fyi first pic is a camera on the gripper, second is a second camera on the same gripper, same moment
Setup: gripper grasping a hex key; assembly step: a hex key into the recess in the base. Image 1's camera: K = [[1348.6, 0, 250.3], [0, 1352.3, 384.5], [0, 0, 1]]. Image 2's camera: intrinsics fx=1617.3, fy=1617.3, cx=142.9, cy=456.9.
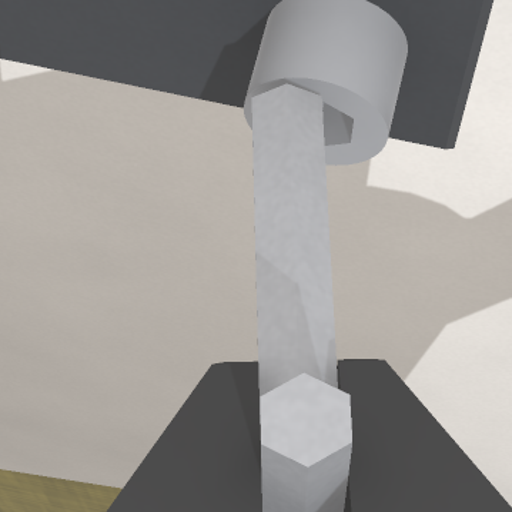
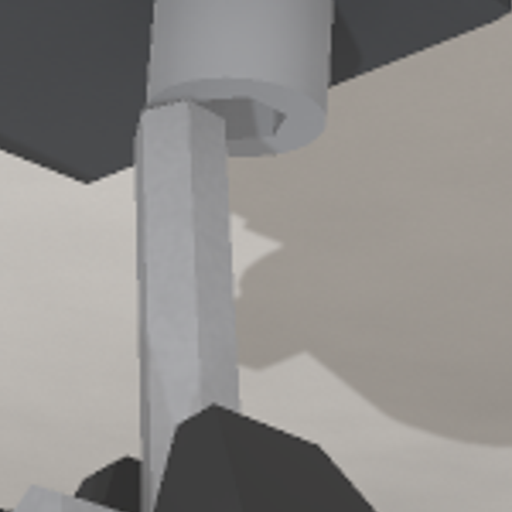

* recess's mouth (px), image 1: (315, 123)
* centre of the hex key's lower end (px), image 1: (286, 106)
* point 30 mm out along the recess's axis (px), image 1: (239, 422)
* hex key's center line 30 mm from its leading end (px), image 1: (298, 408)
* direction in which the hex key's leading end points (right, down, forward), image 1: [-0.02, -0.89, 0.46]
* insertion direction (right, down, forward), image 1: [0.23, -0.90, 0.37]
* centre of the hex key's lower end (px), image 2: (178, 126)
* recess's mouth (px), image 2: (235, 119)
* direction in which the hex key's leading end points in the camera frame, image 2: [-0.02, -0.89, 0.46]
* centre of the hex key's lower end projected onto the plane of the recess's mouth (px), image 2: (179, 114)
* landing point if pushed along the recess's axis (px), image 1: (288, 97)
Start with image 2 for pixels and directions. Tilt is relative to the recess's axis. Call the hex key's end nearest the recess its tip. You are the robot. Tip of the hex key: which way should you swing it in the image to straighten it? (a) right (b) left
a
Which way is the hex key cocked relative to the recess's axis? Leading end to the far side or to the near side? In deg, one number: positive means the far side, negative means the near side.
+14
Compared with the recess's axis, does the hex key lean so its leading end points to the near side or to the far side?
far side
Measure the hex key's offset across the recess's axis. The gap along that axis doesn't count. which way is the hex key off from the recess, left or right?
left
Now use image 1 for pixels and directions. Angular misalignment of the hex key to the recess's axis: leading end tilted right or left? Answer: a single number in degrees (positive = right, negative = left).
-14
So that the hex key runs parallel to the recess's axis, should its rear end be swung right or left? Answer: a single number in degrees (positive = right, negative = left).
-14
